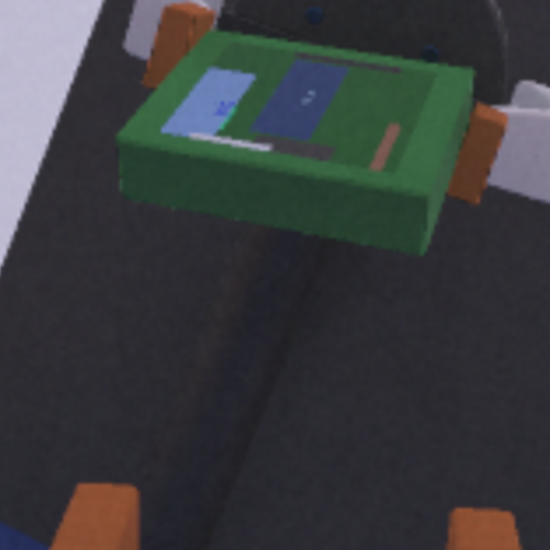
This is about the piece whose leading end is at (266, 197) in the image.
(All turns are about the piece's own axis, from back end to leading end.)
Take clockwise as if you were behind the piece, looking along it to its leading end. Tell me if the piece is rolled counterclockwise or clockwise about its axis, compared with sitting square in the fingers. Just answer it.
Clockwise

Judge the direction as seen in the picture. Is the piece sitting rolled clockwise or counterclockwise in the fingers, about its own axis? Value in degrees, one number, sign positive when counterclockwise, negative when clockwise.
12

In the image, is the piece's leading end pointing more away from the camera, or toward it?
Toward
